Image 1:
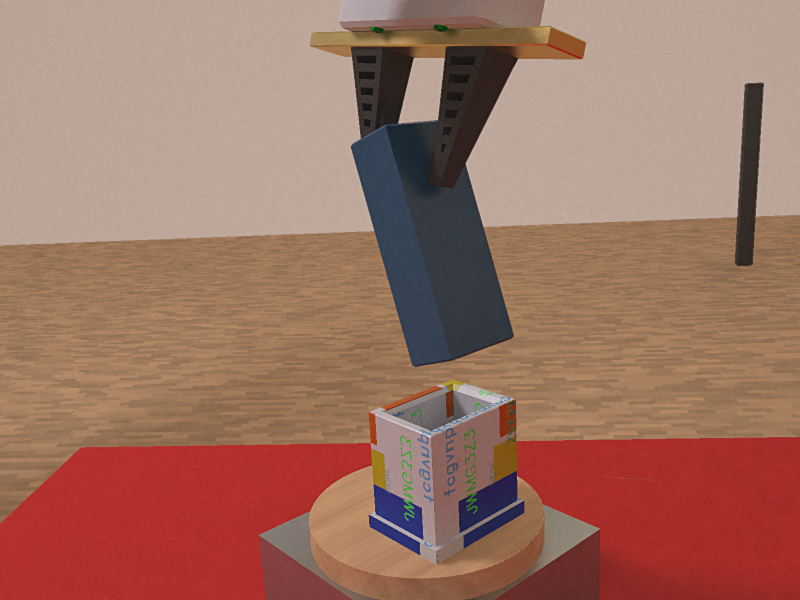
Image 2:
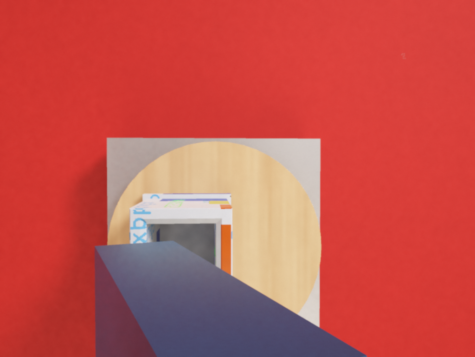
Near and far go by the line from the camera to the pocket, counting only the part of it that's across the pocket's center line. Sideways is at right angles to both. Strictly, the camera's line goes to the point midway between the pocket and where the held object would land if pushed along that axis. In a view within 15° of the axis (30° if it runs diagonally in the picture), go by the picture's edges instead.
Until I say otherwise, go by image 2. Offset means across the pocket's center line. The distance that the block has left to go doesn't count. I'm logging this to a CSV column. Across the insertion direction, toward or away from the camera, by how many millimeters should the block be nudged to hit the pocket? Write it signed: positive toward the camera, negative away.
5.2

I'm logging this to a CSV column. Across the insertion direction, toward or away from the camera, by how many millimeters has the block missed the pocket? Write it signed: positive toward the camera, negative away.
-5.2

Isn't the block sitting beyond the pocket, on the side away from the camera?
Yes

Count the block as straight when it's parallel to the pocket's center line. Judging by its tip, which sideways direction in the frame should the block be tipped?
Right

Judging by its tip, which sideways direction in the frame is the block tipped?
Left

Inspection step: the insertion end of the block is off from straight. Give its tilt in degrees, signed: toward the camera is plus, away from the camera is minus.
-7.3°

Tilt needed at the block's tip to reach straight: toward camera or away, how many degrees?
Toward, 7.3°

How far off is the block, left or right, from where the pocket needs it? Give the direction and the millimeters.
10.8 mm left
